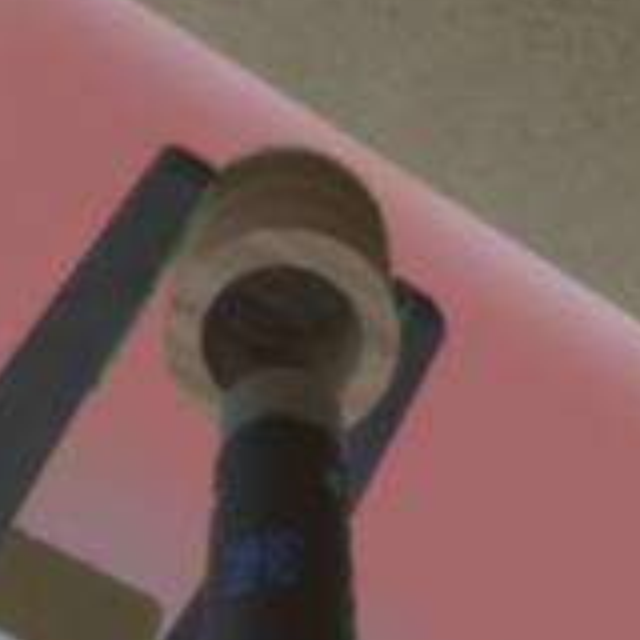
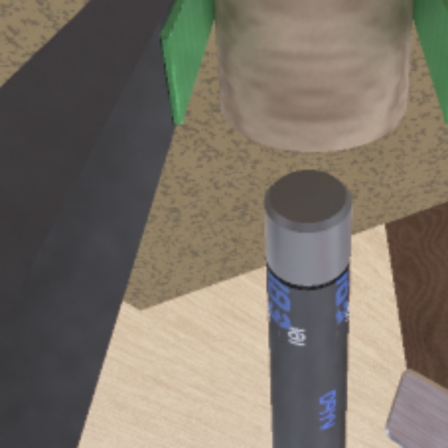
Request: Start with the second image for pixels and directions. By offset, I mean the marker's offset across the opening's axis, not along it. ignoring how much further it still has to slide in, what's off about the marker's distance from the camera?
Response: it's too close
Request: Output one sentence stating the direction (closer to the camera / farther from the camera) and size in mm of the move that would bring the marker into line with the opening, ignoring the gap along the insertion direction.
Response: Move it 1.5 mm farther from the camera.
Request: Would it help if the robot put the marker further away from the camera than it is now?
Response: Yes
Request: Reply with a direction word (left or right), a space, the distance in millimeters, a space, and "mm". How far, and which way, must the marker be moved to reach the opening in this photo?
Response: right 1.0 mm
